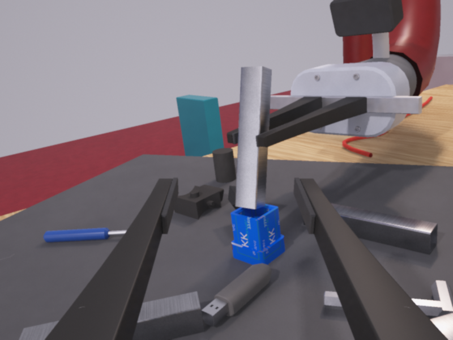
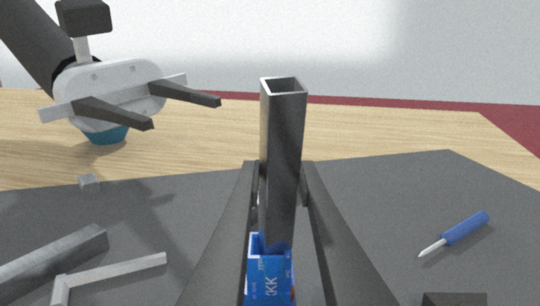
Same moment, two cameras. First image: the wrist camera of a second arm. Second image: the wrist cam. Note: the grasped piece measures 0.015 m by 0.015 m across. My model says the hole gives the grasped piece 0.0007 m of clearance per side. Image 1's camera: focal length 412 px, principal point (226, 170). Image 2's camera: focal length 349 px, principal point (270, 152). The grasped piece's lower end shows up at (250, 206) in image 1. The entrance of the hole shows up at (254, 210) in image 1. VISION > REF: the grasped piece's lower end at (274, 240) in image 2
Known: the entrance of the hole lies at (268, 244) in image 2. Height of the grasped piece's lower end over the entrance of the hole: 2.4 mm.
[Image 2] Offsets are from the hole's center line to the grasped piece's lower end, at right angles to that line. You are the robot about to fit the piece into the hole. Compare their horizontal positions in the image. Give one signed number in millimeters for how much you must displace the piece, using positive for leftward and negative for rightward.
+3 mm
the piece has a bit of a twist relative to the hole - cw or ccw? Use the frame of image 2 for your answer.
ccw
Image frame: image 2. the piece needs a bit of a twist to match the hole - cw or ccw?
cw
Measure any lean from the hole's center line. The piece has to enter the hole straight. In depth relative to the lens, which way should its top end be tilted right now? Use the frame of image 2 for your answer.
Away from the lens
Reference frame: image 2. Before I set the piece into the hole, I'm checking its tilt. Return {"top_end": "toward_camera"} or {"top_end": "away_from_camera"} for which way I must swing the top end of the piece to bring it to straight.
{"top_end": "away_from_camera"}
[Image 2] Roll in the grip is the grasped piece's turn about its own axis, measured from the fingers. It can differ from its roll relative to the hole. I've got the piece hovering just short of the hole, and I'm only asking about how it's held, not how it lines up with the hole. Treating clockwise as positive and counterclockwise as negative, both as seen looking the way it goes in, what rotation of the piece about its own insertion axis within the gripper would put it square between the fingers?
14°
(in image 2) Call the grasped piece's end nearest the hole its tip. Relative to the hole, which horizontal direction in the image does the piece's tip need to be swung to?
Right
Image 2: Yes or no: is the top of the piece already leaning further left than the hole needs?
no
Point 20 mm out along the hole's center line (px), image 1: (251, 180)
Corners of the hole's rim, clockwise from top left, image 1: (236, 212), (252, 203), (272, 207), (256, 217)
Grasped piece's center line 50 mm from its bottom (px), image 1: (253, 127)
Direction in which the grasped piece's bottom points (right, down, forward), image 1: [-0.04, 0.99, 0.10]
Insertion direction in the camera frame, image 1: [0.12, 0.94, 0.31]
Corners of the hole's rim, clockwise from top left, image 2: (253, 235), (284, 235), (285, 254), (252, 254)
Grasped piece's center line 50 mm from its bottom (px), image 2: (279, 163)
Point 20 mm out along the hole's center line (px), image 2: (268, 210)
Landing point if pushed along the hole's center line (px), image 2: (274, 244)
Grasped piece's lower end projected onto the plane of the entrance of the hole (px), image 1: (250, 209)
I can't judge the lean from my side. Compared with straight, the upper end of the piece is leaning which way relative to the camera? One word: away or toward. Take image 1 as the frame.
away
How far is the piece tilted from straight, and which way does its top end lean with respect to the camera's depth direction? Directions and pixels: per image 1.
13 degrees, top end away from the camera
